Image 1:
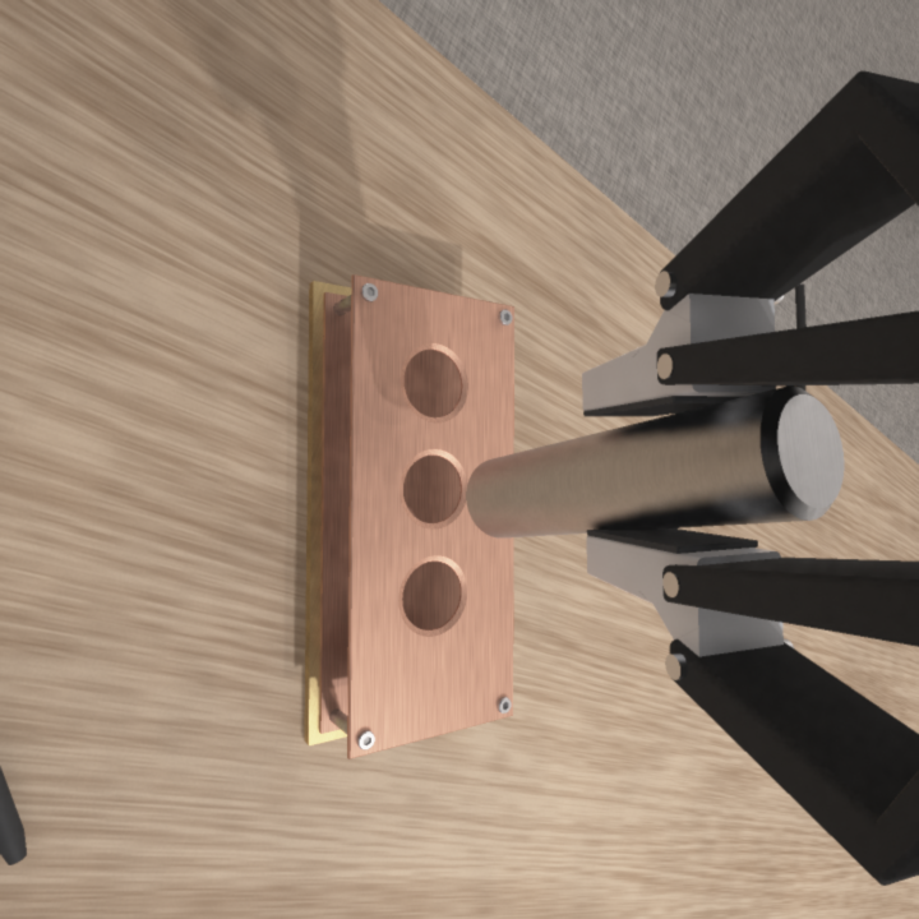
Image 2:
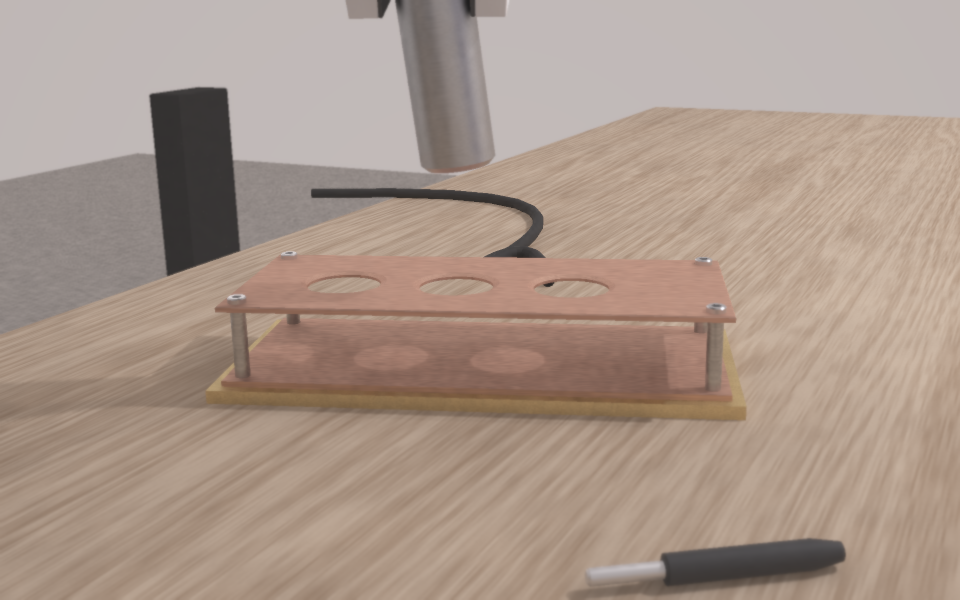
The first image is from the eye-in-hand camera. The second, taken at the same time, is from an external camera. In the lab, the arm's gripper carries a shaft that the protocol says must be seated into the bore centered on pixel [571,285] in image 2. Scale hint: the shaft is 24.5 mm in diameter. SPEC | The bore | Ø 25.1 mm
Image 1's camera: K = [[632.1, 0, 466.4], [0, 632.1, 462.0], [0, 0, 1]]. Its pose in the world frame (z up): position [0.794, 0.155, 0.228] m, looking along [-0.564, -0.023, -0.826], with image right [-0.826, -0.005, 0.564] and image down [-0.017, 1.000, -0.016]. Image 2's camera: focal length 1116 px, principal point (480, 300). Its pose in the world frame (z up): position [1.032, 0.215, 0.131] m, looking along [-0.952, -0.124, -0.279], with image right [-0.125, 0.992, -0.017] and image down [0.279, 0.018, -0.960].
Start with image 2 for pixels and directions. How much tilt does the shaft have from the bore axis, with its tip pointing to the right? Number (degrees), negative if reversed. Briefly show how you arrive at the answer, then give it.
Tip at (458, 166)
30 mm back along its center line: (445, 73)
If it were straight, that would be at (456, 71)
The difference has a component of 11.3 px to the left
At about 3.16 px/mm, that's 11.3 / 3.16 = 3.6 mm
Its back end leans asin(3.6 / 30) = 7° that way, so its tip points to the right
So: 7
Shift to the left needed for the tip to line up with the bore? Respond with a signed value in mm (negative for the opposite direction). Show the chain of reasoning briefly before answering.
Tip at (458, 166), bore at (571, 285)
Gap along the axis ≈ 40.1 mm
Pushed straight in, it lands at (461, 285)
Its miss has a component of 109.8 px to the left
Scale that way ≈ 3.0 px/mm
Offset = 109.8 / 3.0 = 36.6 mm
So: -36.6
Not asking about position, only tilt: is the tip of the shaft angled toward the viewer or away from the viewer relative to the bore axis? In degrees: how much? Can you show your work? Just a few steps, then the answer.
If it were straight, the shaft would be seen about 81° from end-on
It's seen about 79° from end-on
Its back end leans 81 - 79 = 2° toward the viewer, so its tip points away from the viewer
So: away, 2°
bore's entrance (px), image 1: (434, 596)
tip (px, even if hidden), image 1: (496, 498)
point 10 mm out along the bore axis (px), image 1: (449, 600)
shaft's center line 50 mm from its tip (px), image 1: (612, 481)
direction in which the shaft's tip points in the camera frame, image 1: [-0.53, 0.13, 0.84]
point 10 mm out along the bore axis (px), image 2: (571, 256)
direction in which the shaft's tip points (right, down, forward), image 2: [0.14, 0.94, 0.30]
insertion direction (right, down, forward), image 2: [0.02, 0.96, 0.28]
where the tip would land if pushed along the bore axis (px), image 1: (429, 495)
